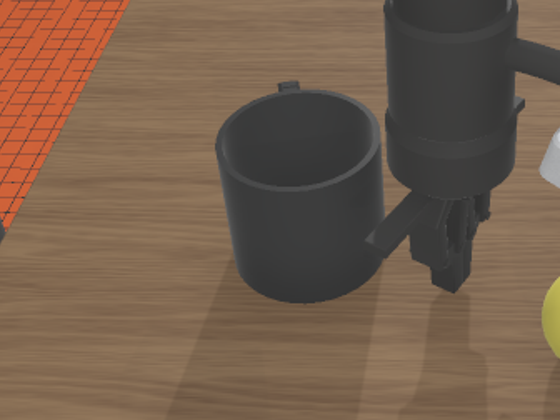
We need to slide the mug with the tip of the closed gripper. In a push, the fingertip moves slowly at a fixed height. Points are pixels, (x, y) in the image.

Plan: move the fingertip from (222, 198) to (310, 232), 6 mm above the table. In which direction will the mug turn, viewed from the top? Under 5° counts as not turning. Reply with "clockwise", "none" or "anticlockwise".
none
